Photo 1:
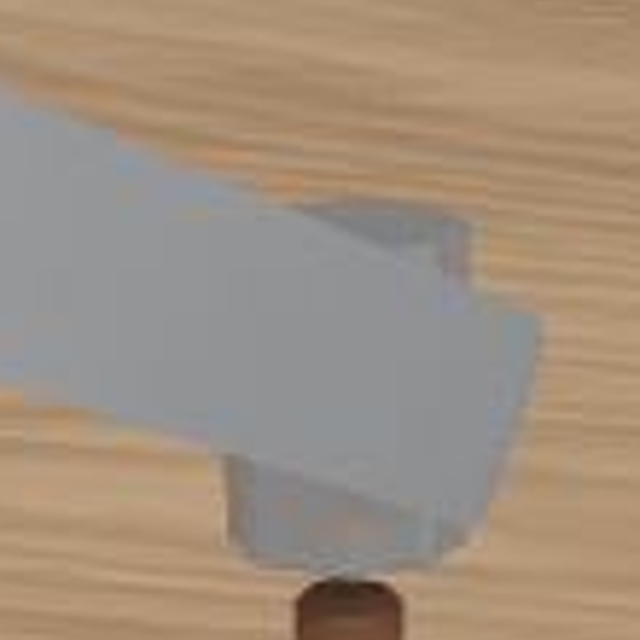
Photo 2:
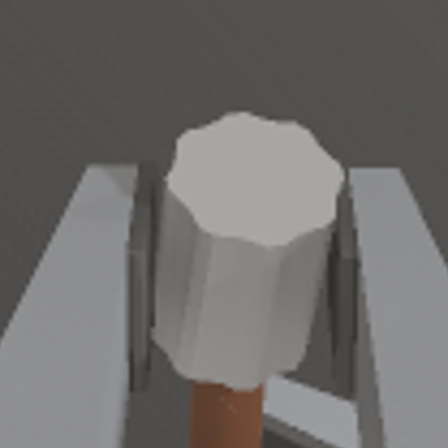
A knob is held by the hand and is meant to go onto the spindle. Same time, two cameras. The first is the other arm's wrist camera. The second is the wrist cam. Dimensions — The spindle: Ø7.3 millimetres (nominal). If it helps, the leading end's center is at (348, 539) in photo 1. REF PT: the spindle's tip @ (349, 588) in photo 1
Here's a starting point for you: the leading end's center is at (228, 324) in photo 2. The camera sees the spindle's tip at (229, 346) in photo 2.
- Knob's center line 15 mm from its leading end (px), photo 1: (345, 315)
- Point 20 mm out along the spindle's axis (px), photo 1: (349, 283)
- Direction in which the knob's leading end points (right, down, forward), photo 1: [0.01, 0.93, 0.36]
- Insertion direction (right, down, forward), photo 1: [0.00, 0.97, 0.26]
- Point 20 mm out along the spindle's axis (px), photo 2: (234, 199)
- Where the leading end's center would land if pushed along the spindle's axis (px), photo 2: (228, 346)
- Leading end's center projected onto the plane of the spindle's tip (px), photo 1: (348, 588)
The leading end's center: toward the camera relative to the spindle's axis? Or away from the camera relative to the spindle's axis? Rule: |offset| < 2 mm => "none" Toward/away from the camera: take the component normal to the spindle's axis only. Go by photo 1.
none
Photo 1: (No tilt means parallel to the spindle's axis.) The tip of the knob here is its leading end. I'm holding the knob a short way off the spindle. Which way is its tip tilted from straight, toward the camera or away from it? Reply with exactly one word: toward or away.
away
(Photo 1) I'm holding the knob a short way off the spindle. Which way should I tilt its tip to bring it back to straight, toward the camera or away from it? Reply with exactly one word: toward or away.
toward
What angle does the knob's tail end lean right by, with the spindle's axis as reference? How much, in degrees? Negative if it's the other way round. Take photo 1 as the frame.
-1
